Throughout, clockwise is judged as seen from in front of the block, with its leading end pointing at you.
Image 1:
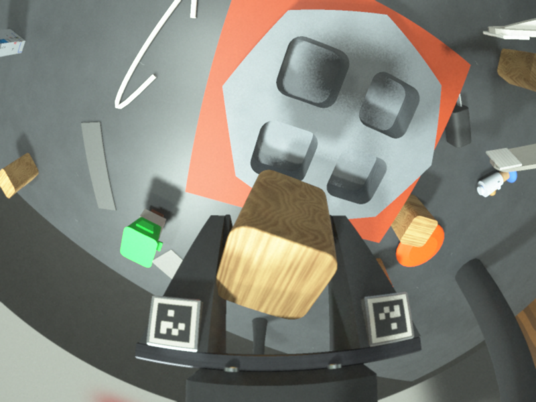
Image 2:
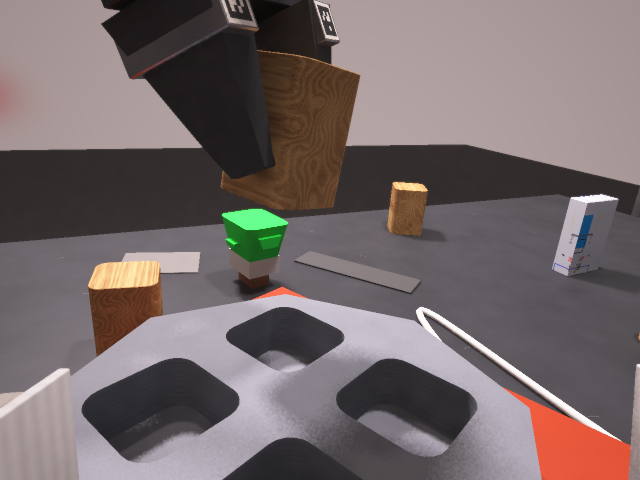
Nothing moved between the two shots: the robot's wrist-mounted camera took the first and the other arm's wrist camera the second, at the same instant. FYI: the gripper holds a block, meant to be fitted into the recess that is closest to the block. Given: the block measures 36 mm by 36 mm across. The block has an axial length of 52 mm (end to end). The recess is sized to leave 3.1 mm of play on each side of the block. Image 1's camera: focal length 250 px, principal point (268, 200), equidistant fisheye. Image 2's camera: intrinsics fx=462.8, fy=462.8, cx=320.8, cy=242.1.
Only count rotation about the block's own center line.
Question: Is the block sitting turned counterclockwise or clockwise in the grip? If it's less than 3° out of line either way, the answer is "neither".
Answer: Counterclockwise

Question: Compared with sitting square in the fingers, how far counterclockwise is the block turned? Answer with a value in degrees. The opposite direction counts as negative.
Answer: 18
